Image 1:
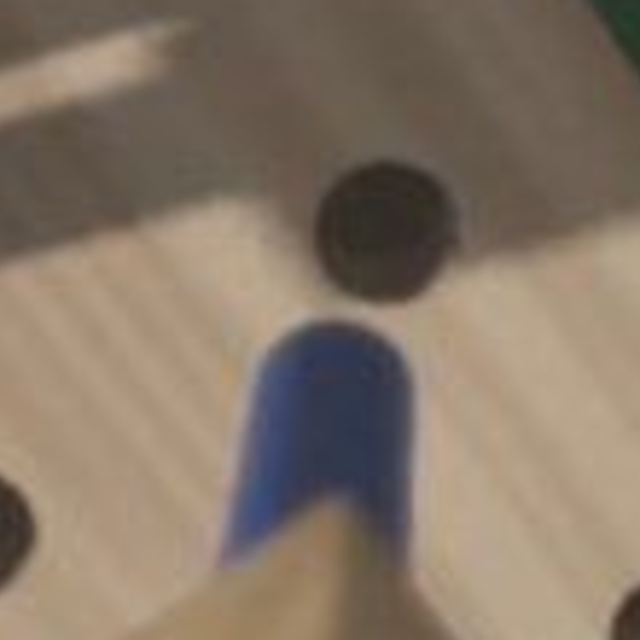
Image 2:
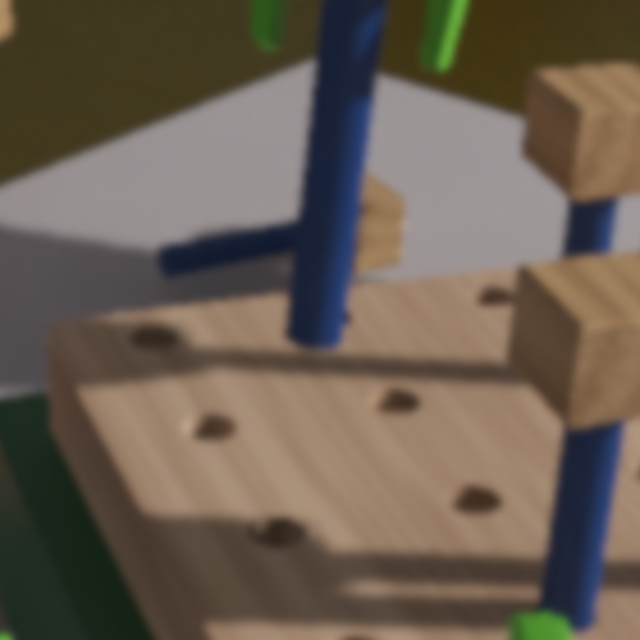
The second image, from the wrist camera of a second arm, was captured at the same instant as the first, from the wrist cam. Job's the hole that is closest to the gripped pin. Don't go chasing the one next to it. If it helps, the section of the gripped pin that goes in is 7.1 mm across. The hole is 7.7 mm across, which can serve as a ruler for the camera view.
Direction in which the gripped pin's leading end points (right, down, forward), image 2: [-0.12, 0.80, 0.59]
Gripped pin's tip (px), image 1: (334, 397)

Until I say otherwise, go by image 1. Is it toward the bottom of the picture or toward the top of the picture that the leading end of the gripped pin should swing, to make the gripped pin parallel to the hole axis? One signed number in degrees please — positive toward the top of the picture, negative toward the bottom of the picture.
-1.6

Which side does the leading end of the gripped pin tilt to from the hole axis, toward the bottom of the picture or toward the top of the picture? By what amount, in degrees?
Up, 1.6 deg
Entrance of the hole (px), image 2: (276, 531)

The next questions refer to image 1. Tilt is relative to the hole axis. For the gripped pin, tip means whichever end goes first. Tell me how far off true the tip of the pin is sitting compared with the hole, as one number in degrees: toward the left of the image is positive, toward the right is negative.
-3.7°

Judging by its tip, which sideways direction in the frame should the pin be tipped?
Left
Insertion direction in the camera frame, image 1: [-0.05, -0.39, 0.92]
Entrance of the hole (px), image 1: (387, 233)

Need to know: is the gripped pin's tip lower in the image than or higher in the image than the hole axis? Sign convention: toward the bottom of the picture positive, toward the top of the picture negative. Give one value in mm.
0.7
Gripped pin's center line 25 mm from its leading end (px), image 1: (309, 613)
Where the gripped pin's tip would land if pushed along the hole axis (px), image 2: (304, 533)
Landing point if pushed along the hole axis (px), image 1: (319, 247)
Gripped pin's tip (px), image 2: (313, 336)
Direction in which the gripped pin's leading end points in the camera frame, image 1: [0.01, -0.42, 0.91]
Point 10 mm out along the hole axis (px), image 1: (396, 280)
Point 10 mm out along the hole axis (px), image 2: (278, 464)
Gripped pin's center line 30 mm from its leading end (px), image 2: (343, 91)

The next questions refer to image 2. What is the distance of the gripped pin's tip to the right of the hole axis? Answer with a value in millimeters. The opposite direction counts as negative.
3.6
